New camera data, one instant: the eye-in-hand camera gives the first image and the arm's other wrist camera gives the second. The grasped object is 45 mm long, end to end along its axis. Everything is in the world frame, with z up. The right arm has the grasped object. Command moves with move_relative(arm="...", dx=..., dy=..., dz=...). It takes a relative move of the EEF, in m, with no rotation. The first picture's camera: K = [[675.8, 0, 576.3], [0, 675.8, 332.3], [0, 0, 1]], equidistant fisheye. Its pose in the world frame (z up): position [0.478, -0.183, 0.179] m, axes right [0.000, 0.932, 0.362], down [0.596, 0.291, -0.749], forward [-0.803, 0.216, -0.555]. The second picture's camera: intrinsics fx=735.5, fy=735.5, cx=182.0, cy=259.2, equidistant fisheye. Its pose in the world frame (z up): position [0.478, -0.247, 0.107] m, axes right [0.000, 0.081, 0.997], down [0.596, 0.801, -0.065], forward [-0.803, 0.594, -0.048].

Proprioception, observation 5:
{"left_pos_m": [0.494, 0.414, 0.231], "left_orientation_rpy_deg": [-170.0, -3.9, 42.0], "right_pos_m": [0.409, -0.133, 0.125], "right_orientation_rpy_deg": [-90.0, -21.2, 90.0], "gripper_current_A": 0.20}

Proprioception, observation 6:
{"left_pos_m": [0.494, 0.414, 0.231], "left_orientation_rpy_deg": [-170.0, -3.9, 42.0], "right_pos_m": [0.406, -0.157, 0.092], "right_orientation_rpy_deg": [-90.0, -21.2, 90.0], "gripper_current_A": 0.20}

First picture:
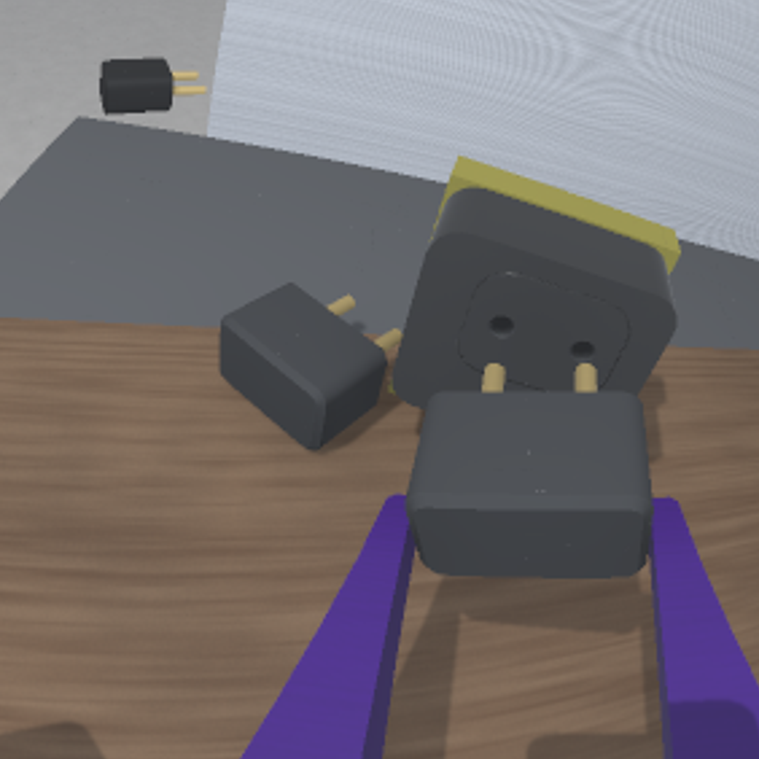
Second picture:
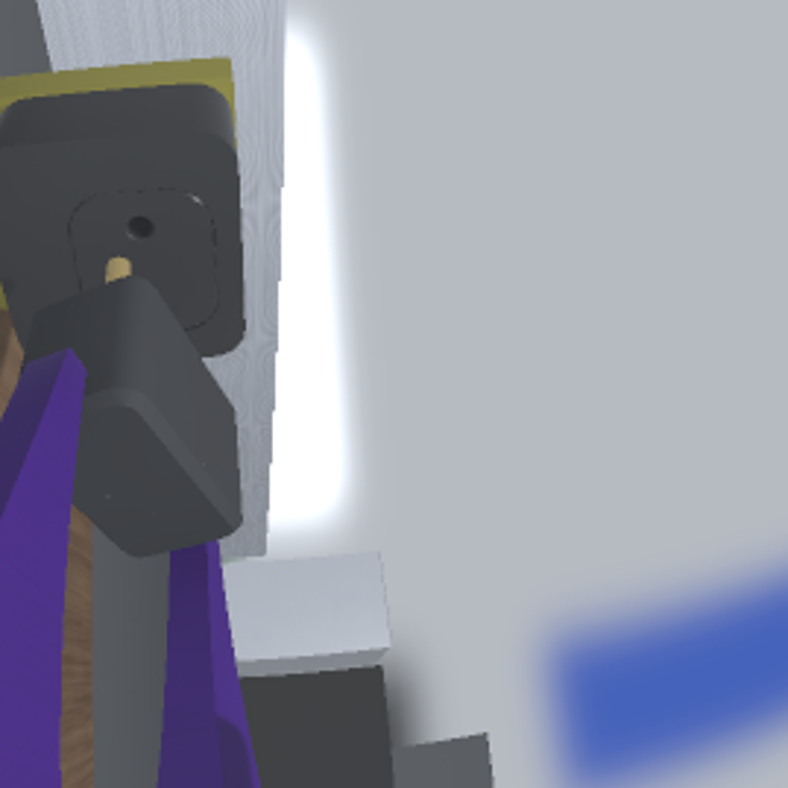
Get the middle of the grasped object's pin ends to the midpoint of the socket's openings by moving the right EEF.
move_relative(arm="right", dx=-0.011, dy=0.000, dz=0.000)
